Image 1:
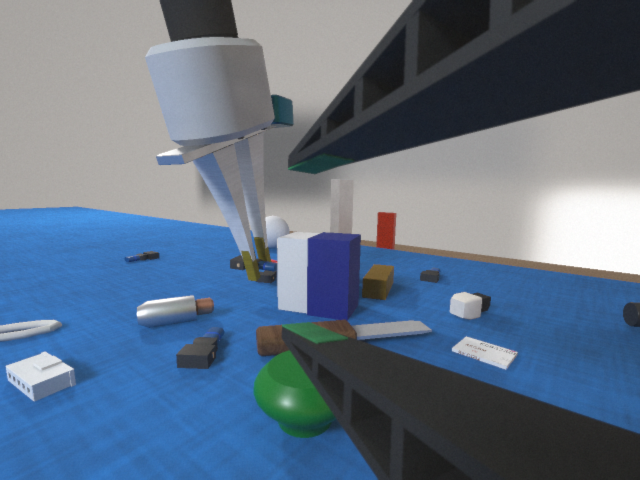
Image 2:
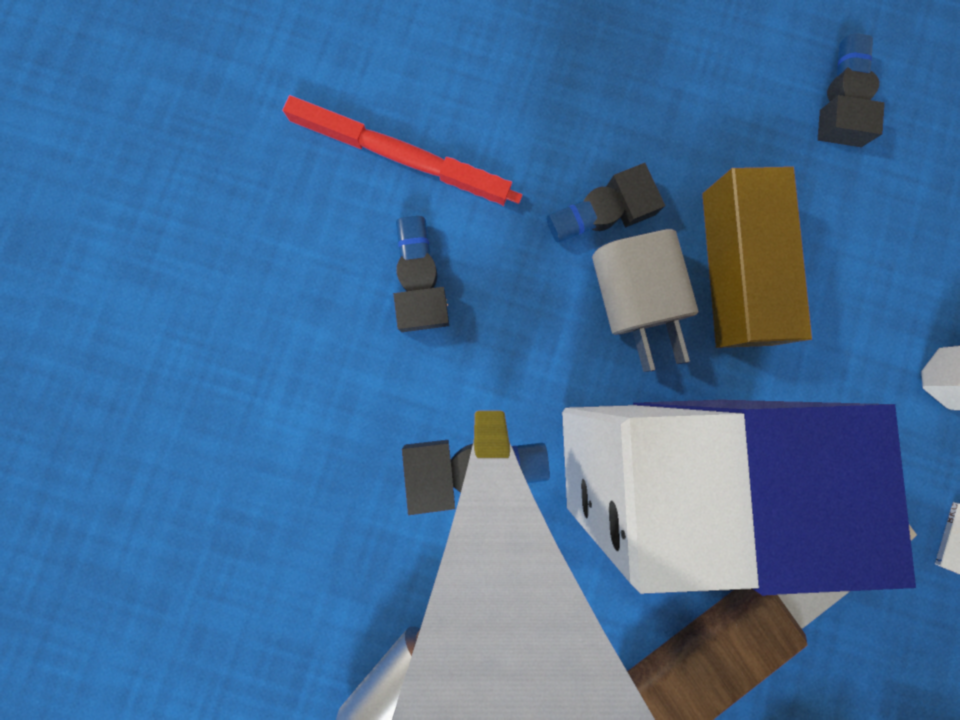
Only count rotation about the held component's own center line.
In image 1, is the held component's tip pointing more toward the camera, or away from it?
toward
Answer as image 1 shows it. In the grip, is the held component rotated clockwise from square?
yes
